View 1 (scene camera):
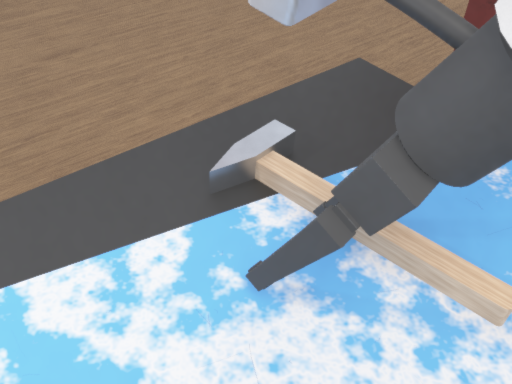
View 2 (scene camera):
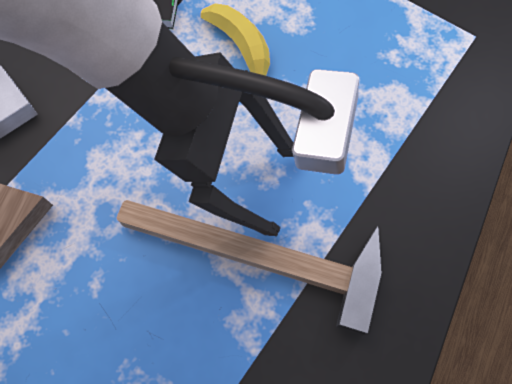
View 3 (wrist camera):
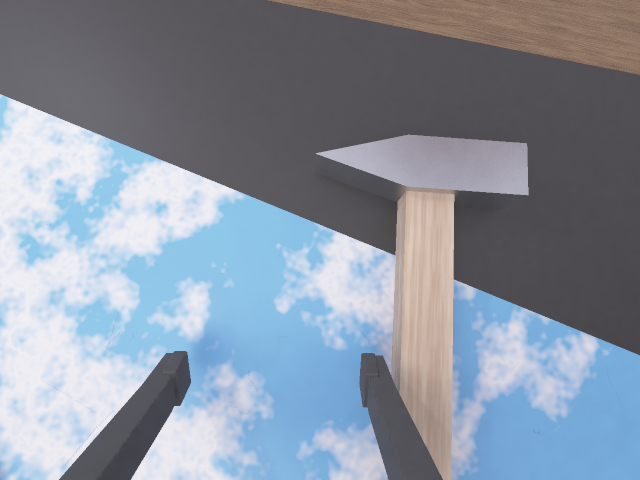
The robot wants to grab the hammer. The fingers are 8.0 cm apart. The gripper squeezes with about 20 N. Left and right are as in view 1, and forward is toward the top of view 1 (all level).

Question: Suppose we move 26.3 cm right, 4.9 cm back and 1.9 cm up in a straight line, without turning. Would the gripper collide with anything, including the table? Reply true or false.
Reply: true
